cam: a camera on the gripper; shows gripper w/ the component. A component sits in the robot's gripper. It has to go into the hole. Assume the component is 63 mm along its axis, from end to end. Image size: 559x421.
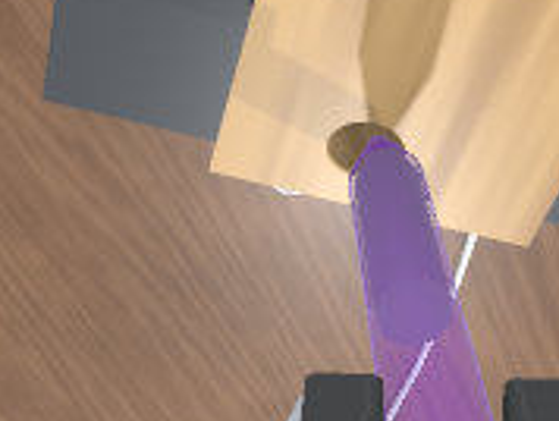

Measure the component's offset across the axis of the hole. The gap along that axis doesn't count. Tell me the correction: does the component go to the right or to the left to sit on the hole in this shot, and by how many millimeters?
To the left, 1.8 millimeters

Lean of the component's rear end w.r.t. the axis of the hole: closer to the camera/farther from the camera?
closer

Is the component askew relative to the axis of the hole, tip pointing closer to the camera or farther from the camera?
farther

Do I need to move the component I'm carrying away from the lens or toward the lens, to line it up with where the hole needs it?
I need to move it away from the lens.

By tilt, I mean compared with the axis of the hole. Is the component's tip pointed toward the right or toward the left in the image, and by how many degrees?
Toward the left, 9°

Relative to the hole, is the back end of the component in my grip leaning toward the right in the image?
Yes

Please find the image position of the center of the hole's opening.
(365, 150)

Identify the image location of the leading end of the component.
(378, 142)

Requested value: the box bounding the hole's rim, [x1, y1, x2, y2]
[328, 123, 403, 176]

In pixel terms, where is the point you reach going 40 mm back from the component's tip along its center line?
(420, 341)

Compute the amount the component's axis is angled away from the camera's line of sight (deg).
33°

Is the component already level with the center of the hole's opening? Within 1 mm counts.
yes

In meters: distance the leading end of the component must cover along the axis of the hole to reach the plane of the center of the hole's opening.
0.0006 m

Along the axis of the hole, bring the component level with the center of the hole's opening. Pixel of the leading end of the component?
(378, 139)

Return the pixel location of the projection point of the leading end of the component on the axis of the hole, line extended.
(365, 153)
